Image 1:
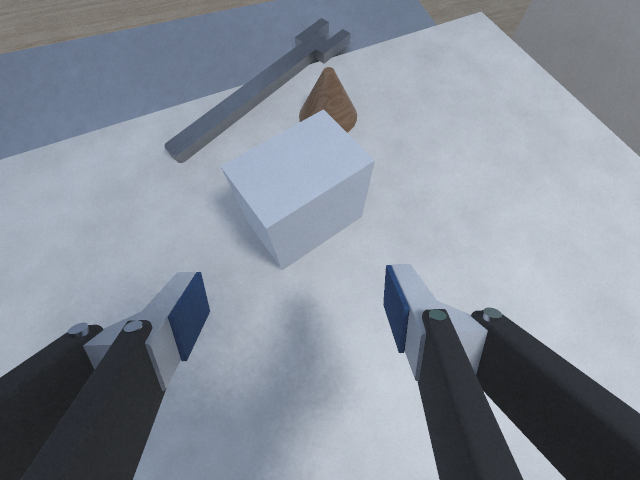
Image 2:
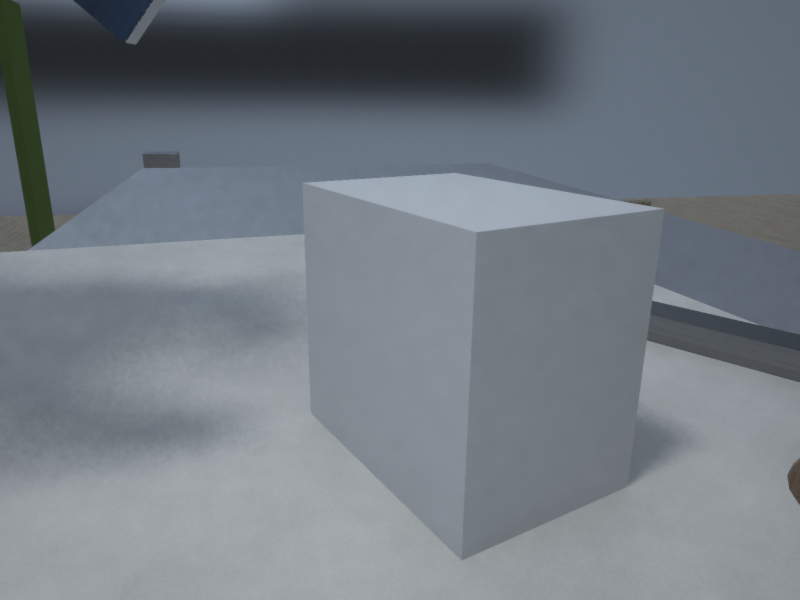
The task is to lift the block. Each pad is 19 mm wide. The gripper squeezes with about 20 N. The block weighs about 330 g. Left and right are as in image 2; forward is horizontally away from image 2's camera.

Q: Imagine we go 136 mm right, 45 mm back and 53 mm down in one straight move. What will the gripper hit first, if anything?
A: The block
